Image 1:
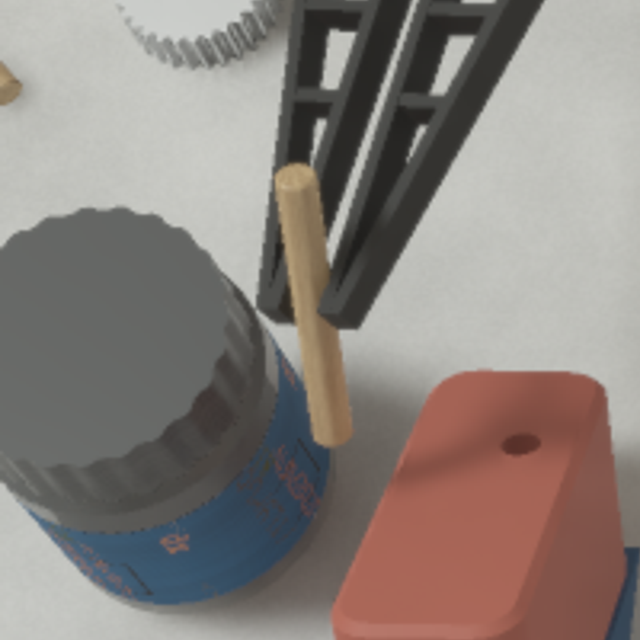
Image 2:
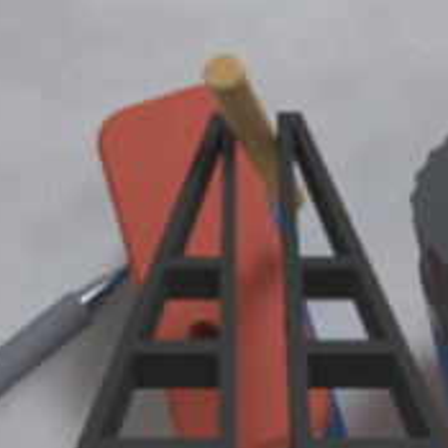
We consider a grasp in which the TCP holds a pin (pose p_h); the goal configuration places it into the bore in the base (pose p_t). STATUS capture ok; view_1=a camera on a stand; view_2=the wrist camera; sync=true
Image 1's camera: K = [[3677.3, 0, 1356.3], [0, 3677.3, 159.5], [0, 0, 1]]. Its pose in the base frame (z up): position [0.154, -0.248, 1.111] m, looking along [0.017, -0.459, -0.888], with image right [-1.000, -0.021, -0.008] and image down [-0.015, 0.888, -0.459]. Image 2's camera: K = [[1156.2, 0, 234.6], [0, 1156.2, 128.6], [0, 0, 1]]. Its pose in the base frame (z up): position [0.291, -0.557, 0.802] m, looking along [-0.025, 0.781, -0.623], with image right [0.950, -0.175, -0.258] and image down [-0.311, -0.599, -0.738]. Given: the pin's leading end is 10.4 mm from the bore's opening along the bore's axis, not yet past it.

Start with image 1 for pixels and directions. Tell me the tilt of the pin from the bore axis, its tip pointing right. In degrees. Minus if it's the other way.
-1

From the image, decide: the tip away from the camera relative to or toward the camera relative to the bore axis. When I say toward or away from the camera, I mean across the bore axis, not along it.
Toward

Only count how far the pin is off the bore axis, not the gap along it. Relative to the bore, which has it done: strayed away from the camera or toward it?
toward

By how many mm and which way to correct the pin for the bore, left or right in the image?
23.0 mm right

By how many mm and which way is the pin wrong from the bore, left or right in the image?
23.0 mm left

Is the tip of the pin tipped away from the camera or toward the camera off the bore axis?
Away

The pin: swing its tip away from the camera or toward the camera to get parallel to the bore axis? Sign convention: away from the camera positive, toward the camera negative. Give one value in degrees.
-11

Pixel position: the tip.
[333, 434]

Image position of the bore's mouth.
[520, 444]

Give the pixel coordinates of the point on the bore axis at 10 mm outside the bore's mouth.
[512, 380]

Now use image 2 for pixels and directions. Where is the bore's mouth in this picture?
[203, 336]

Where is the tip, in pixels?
[289, 200]

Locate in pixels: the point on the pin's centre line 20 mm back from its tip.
[261, 147]

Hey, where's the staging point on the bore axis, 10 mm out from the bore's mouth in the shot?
[193, 329]

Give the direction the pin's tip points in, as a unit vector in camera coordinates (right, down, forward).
[0.23, 0.42, 0.88]

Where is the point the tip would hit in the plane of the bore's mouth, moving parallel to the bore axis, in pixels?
[294, 214]

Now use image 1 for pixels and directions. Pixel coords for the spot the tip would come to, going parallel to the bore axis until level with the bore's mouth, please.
[343, 503]

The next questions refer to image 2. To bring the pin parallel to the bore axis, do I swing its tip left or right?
Left

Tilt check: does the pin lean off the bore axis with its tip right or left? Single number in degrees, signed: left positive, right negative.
-7
